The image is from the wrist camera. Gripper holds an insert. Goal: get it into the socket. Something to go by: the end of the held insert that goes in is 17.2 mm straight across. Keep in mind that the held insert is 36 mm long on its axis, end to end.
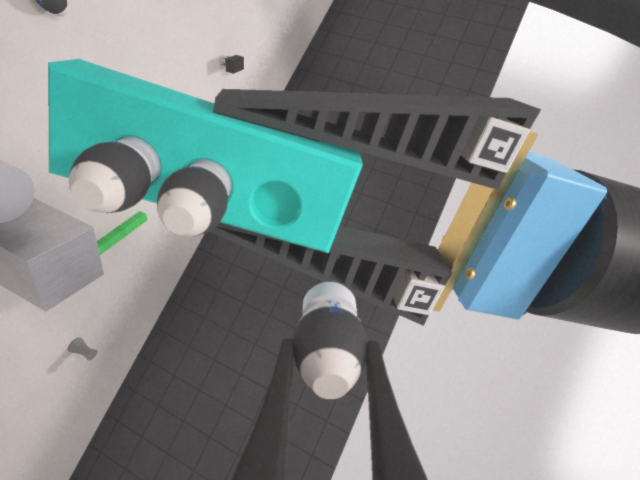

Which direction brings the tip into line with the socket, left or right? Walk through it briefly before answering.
Tip at [329, 300], socket at [275, 205]
Gap along the axis ≈ 27.0 mm
Pushed straight in, it lands at [328, 258]
Its miss has a component of 58.5 px right
Scale that way ≈ 2.63 px/mm
Offset = 58.5 / 2.63 = 22.2 mm
Answer: Left
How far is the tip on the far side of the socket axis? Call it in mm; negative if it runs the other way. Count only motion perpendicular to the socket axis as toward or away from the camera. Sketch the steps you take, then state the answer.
Tip at [329, 300], socket at [275, 205]
Gap along the axis ≈ 27.0 mm
Pushed straight in, it lands at [328, 258]
Its miss has a component of 47.2 px to the far side
Scale that way ≈ 2.34 px/mm
Offset = 47.2 / 2.34 = 20.2 mm
Answer: 20.2
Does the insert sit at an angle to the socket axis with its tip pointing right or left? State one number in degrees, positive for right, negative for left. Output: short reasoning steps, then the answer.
Tip at [329, 300]
30 mm back along its center line: [330, 369]
If it were straight, that would be at [330, 369]
The difference has a component of 0.0 px right
At about 3.76 px/mm, that's 0.0 / 3.76 = 0.0 mm
Its rear end leans asin(0.0 / 30) = 0° that way
Answer: 0
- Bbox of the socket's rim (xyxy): [251, 182, 299, 226]
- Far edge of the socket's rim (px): [274, 226]
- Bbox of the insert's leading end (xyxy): [306, 281, 351, 318]
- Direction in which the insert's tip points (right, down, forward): [0.01, -0.47, 0.88]
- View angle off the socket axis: 24°
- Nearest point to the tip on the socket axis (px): [265, 240]
